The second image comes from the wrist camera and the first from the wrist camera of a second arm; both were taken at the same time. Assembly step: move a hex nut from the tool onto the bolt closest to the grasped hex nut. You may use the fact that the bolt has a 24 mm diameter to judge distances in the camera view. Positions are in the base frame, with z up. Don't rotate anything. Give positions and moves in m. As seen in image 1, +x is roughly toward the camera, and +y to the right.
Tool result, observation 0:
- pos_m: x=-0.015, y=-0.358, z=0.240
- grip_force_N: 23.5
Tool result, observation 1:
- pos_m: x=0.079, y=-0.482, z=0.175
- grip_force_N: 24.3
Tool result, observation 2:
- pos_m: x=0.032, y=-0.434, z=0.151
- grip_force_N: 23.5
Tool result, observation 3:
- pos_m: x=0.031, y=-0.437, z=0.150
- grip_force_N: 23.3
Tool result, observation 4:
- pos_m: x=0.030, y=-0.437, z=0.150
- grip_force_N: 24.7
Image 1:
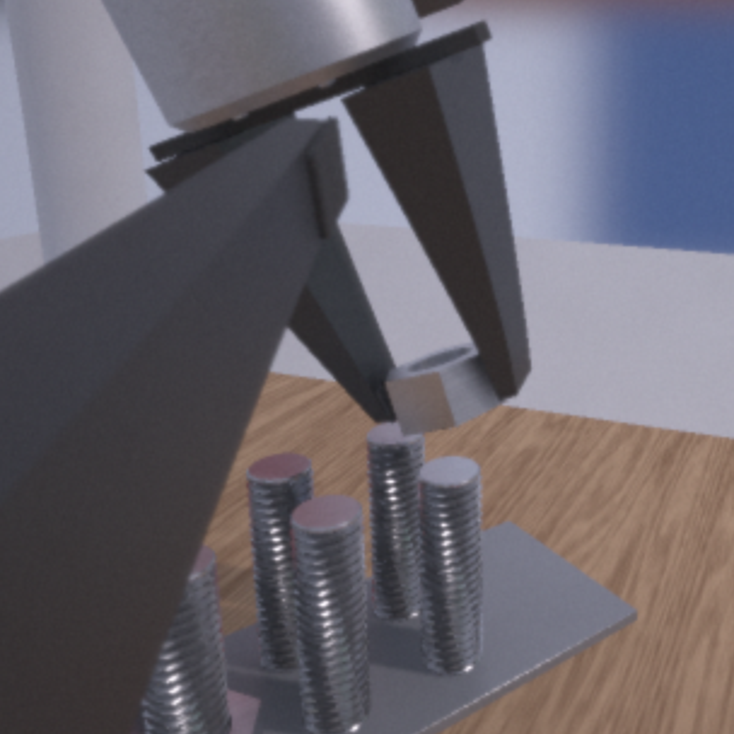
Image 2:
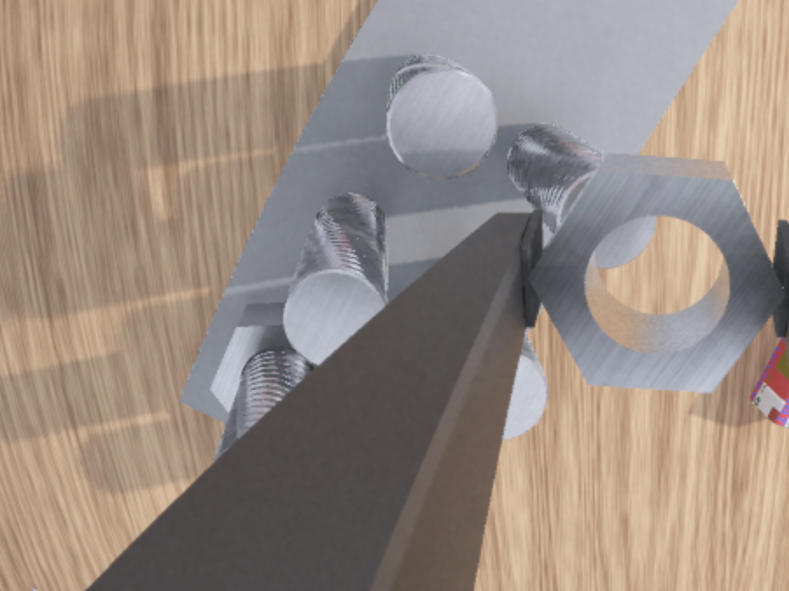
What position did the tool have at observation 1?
x=0.079, y=-0.482, z=0.175
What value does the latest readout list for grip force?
24.7 N
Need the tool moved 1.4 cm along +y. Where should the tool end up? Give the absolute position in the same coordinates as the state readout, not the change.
x=0.030, y=-0.423, z=0.150
